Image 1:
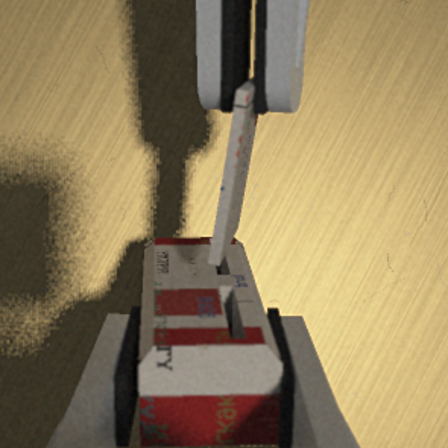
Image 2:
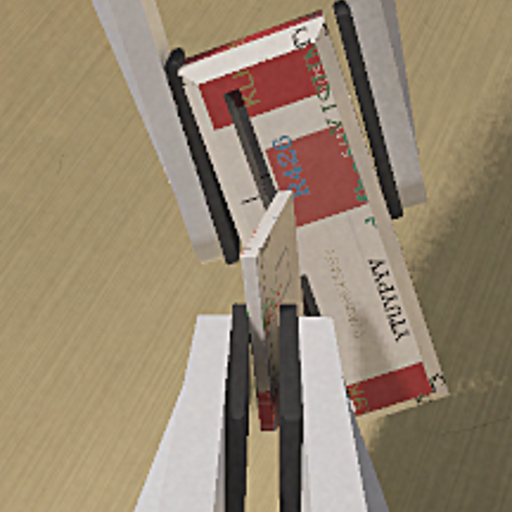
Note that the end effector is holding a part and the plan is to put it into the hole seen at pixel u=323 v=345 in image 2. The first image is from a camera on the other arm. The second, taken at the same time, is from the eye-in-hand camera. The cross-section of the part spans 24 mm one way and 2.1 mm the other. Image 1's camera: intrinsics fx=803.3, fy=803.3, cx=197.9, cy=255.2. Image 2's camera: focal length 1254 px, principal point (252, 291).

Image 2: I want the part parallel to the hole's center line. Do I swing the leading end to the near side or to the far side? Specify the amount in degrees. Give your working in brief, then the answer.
Leading end at (292, 268)
30 mm back along its center line: (261, 340)
If it were straight, that would be at (294, 338)
The difference has a component of 0.5 px to the far side
At about 7.35 px/mm, that's 0.5 / 7.35 = 0.1 mm
Its back end leans asin(0.1 / 30) = 0° that way
So: 0°
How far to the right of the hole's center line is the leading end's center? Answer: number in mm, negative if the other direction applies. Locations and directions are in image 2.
-4.0
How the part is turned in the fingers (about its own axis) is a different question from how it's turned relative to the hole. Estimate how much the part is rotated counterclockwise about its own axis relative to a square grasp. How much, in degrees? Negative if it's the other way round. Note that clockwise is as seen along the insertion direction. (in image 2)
+7
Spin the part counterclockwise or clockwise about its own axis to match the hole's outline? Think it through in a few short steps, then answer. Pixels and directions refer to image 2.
Across its leading end, its midline runs from (286, 268) to (299, 268)
Matched to the hole, that would run from (286, 270) to (299, 266)
So it's rolled about 14° clockwise
So: Counterclockwise
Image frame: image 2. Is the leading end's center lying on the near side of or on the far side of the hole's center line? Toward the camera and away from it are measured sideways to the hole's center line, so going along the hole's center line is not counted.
Near side
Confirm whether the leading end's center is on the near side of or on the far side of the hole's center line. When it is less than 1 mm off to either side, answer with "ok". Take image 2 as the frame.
Near side
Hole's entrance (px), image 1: (219, 255)
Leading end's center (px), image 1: (224, 245)
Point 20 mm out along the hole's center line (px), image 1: (221, 165)
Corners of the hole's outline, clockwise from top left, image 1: (209, 238), (221, 238), (230, 275), (217, 275)
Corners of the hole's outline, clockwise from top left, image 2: (290, 279), (306, 273), (355, 410), (339, 415)
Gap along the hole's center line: 7.6 mm
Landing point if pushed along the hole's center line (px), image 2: (292, 253)
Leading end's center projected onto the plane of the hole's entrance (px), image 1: (223, 281)
